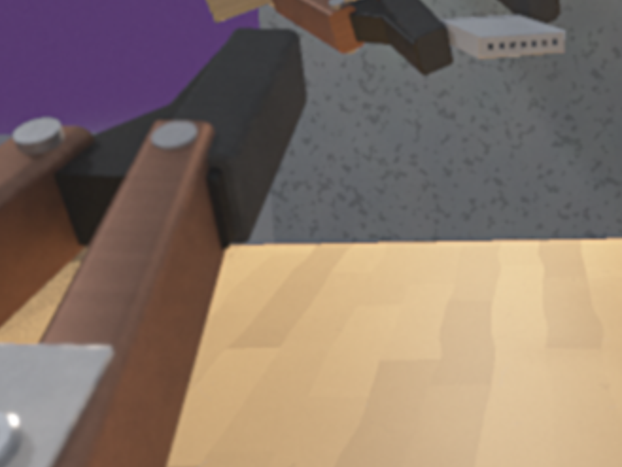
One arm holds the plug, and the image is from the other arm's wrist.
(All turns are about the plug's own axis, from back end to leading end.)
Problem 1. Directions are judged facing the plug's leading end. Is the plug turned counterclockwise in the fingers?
No
